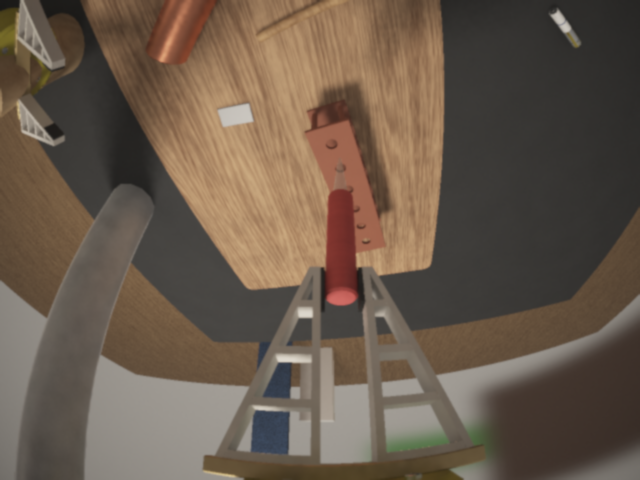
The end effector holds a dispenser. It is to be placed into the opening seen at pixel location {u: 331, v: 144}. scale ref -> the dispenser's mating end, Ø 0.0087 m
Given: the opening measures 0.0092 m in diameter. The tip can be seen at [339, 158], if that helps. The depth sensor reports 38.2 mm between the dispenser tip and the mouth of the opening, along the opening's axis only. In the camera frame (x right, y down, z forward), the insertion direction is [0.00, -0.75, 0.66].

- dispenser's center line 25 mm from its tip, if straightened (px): [341, 182]
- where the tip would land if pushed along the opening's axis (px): [337, 131]
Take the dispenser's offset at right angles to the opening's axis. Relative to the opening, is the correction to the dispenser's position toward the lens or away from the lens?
Away from the lens
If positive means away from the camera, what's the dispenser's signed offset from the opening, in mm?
-10.9 mm
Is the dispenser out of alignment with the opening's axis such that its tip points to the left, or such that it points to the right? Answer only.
right
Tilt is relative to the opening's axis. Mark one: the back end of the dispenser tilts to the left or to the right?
left
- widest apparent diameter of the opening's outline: 12 px
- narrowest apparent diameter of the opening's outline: 10 px
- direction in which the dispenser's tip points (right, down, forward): [0.04, -0.75, 0.66]
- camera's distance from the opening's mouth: 23.1 cm
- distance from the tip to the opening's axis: 11.9 mm
